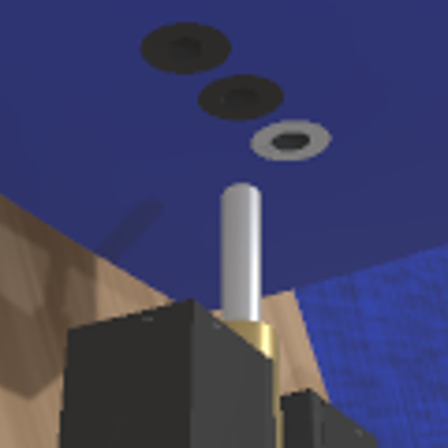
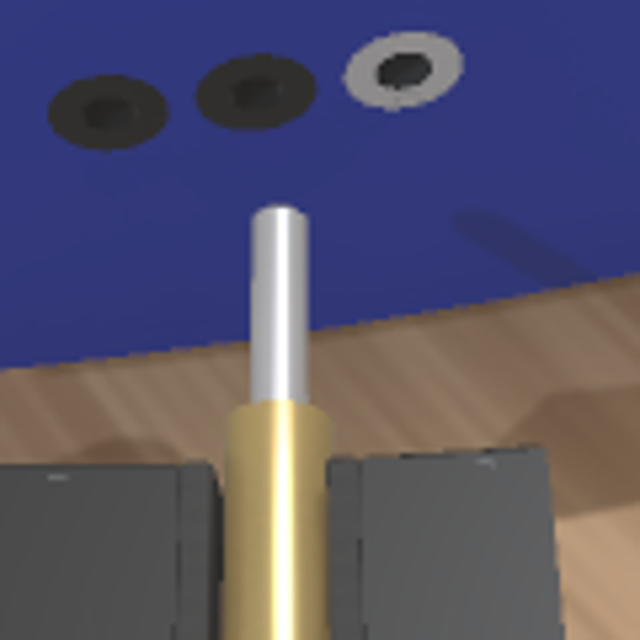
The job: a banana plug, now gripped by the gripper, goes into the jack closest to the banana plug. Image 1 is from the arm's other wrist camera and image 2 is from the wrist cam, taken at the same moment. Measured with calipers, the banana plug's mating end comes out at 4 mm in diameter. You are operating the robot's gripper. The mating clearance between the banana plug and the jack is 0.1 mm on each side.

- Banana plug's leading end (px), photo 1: (241, 190)
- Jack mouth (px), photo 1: (241, 98)
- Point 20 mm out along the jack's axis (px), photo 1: (252, 258)
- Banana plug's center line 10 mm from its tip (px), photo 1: (241, 269)
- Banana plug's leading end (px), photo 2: (280, 215)
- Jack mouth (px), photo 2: (256, 93)
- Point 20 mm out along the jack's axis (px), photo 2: (286, 304)
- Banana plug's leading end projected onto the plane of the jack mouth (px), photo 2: (263, 100)
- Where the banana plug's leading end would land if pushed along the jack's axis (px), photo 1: (235, 102)
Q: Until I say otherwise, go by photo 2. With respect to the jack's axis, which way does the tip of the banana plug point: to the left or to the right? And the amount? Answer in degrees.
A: 7 deg right
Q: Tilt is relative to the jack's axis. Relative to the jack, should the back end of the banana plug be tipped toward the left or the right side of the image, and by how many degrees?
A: Toward the right side, 7 degrees
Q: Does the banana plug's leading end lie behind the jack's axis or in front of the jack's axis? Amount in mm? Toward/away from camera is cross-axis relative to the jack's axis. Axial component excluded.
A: 1 mm behind
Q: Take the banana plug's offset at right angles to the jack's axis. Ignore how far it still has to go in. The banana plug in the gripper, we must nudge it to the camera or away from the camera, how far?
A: To the camera, 1 mm.
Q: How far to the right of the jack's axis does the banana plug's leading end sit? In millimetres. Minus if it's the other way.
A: 0
